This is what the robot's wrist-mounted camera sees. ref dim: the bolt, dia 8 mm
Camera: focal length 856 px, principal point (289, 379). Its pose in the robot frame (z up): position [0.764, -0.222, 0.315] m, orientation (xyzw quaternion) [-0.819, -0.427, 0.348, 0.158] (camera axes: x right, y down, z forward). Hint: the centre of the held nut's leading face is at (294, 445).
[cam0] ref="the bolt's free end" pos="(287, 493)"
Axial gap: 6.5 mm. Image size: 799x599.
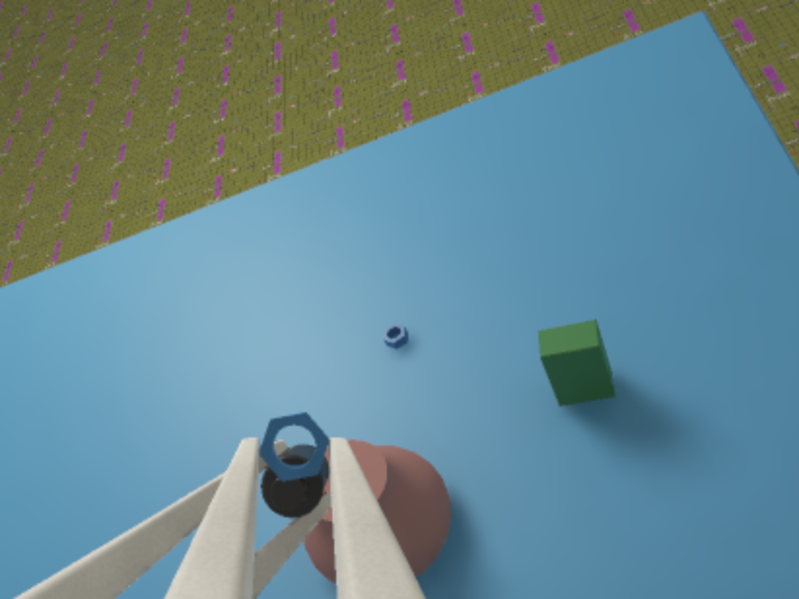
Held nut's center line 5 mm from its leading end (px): (294, 446)

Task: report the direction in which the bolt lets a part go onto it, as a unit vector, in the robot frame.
[-0.66, 0.00, -0.75]

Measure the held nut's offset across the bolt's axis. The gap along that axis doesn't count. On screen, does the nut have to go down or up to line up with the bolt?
Down

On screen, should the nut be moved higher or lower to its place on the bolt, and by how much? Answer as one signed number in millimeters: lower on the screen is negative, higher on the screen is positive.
-10.8 mm

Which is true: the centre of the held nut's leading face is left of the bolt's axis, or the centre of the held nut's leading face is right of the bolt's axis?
Right

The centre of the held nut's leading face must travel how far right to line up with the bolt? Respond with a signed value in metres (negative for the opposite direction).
-0.0021
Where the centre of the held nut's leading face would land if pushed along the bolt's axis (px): (296, 443)

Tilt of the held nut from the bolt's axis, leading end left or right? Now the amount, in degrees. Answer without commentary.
Left, 2°

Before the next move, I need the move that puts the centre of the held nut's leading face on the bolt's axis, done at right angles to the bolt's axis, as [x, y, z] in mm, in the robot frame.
[5.7, -8.0, -5.0]
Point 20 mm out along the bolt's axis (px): (280, 504)
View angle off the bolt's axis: 7°
